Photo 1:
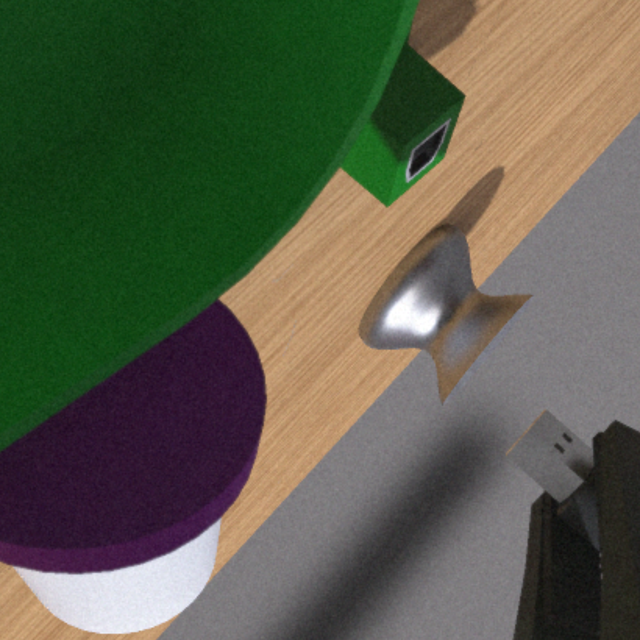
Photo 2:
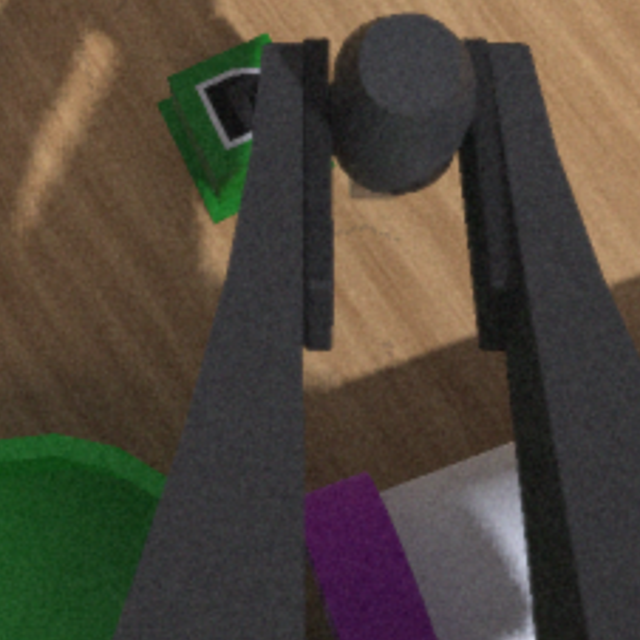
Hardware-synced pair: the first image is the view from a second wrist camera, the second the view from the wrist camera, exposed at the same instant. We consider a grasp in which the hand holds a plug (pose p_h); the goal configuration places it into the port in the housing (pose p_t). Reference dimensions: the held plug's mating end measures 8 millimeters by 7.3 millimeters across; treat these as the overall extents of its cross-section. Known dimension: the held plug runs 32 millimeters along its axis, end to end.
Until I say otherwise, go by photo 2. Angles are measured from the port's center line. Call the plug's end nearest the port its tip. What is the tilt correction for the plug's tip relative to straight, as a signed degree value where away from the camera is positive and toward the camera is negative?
-4°
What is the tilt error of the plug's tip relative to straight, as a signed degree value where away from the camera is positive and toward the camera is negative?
+4°
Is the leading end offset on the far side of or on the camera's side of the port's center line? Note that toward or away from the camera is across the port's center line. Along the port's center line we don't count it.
camera's side
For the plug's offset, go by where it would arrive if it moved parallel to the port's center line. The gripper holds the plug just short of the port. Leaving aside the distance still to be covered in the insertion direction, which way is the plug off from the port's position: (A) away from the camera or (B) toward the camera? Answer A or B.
B
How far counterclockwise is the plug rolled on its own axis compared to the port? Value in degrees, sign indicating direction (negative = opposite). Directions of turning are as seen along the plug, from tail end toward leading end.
-26
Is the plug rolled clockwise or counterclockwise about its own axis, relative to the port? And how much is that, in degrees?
26° clockwise
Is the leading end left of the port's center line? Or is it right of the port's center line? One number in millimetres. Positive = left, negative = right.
-16.6
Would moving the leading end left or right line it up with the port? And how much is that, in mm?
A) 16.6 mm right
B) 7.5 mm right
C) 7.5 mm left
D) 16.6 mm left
D
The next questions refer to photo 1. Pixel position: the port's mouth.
(425,153)
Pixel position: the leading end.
(523,433)
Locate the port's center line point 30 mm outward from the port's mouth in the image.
(565,274)
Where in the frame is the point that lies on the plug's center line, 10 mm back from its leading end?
(570,474)
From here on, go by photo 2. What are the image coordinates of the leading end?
(385,160)
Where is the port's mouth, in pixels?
(242,103)
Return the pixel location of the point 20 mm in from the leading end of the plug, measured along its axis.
(399,104)
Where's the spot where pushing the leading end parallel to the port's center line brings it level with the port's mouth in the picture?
(362,254)
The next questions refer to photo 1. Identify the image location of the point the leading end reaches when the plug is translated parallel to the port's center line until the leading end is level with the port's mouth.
(317,261)
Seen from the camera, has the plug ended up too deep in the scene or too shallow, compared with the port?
Too shallow
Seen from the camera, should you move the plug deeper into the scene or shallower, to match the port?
Deeper
